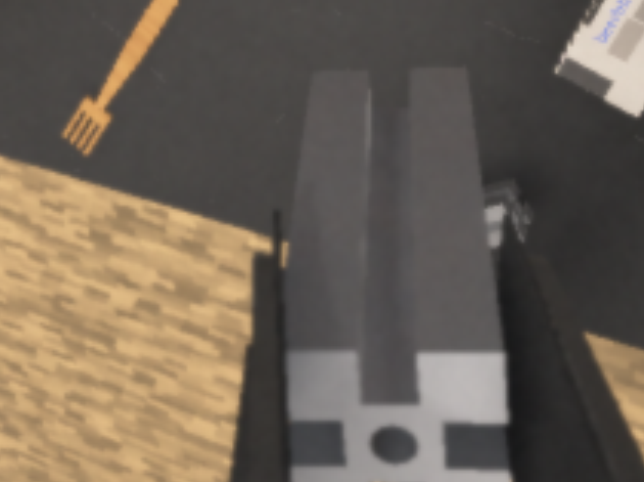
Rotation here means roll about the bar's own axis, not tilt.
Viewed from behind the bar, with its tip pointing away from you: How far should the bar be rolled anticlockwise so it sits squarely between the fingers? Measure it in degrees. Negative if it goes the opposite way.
-7
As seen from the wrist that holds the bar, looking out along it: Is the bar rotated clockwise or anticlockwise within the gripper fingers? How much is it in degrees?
Anticlockwise, 7 degrees
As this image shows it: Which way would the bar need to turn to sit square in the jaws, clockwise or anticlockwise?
Clockwise
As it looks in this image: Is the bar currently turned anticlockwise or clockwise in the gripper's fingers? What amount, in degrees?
Anticlockwise, 7 degrees
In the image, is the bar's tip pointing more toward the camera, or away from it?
Away
